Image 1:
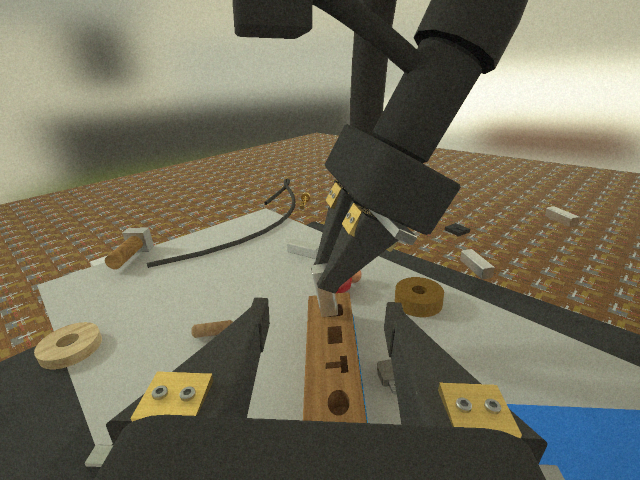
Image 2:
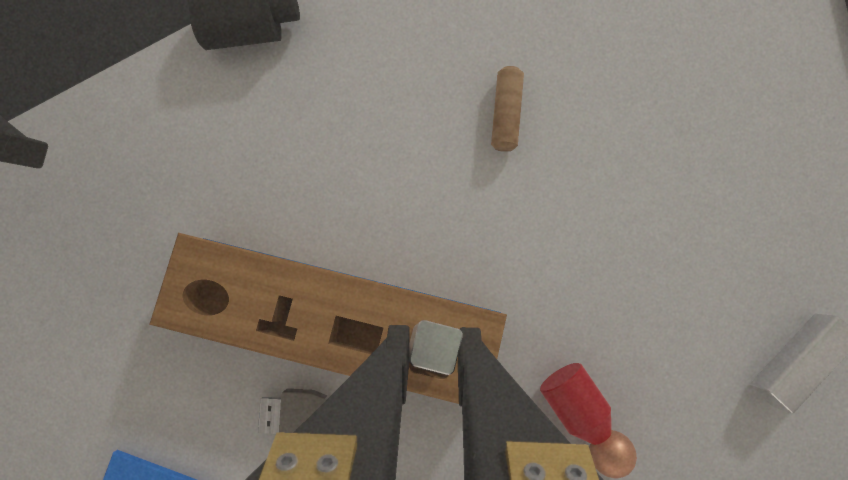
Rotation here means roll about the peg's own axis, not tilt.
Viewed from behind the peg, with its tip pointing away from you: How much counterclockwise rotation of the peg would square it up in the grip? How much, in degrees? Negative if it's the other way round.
+12.4
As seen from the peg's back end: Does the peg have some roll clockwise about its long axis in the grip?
Yes
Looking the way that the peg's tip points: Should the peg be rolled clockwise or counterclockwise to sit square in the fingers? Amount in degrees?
Counterclockwise, 12.4°
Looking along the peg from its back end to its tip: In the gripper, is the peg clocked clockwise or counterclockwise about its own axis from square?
Clockwise
